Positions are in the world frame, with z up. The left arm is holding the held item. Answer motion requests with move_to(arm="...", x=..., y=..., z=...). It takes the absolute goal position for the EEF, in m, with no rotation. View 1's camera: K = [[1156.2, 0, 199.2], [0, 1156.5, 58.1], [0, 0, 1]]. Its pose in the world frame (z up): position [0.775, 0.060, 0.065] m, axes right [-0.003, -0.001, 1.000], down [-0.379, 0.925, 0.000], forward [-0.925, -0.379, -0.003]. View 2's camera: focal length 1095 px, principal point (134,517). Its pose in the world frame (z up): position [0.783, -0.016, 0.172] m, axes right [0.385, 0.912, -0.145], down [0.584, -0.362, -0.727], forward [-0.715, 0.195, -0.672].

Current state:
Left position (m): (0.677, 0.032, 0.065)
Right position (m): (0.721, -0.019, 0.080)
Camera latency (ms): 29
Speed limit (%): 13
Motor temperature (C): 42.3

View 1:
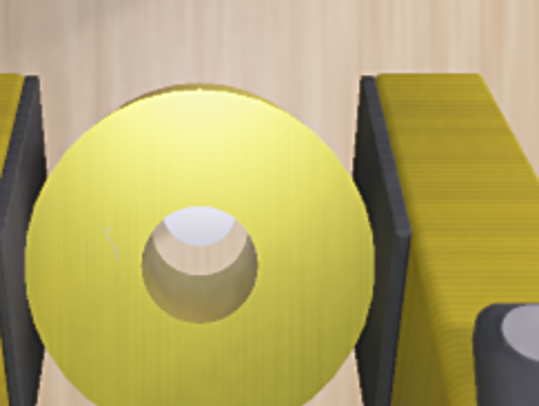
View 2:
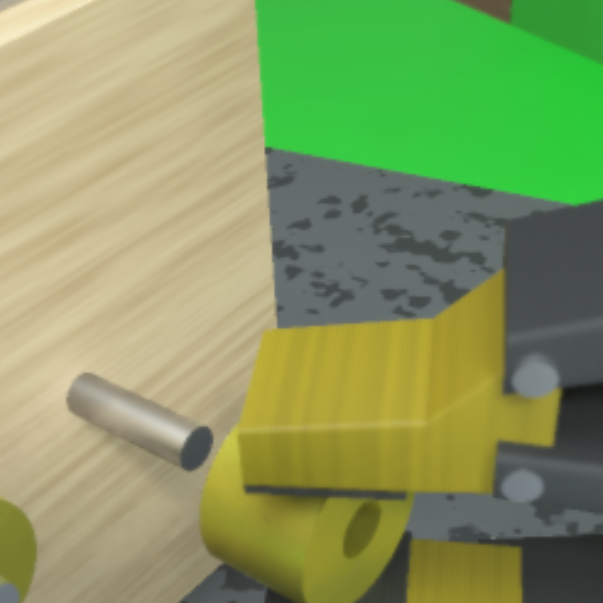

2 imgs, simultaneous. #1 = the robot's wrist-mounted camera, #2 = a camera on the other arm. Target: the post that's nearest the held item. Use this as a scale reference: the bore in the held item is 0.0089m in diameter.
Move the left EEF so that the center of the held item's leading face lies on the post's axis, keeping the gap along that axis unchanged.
move_to(arm="left", x=0.677, y=0.032, z=0.065)

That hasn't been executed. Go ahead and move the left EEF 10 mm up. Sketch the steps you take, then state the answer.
Now at (0.677, 0.032, 0.065)
Move by (0.000, 0.000, 0.010)
x: 0.677 + 0.000 = 0.677
y: 0.032 + 0.000 = 0.032
z: 0.065 + 0.010 = 0.075
Answer: move_to(arm="left", x=0.677, y=0.032, z=0.075)
